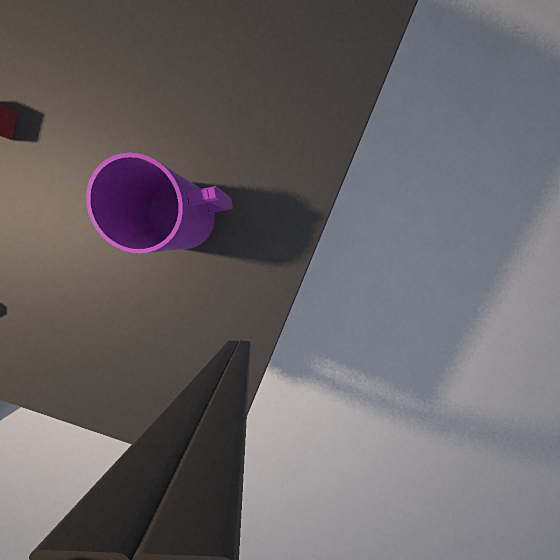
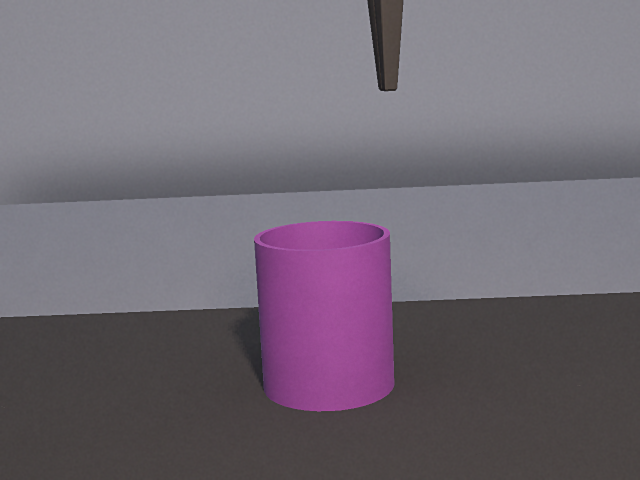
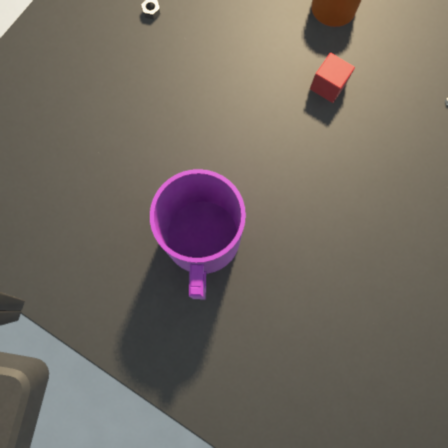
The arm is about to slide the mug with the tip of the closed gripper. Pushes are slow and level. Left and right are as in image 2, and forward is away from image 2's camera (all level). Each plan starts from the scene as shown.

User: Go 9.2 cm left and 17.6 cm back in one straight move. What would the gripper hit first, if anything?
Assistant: Nothing

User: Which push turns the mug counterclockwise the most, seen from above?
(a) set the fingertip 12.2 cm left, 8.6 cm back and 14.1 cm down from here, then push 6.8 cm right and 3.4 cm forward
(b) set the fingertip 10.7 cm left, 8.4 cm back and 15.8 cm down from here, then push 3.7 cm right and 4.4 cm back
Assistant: (b)

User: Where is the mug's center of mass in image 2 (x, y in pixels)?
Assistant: (321, 319)

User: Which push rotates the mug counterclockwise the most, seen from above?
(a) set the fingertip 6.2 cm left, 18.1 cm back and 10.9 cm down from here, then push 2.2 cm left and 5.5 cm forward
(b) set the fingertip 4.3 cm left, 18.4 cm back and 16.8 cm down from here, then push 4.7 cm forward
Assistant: (b)

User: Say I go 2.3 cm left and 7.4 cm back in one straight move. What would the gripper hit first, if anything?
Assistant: Nothing

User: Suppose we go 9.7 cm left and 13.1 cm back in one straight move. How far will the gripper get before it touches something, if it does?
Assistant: All the way

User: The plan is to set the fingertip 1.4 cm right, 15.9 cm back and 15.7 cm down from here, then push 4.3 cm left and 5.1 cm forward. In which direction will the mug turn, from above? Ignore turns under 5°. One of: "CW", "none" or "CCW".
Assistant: CCW

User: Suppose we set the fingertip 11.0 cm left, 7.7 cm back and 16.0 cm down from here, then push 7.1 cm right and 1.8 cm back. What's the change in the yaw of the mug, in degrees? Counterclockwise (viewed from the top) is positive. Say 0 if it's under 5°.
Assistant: -49

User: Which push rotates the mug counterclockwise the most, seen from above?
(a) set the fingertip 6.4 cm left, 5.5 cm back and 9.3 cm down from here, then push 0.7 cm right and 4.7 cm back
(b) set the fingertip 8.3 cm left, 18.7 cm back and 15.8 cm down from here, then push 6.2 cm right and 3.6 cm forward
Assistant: (b)
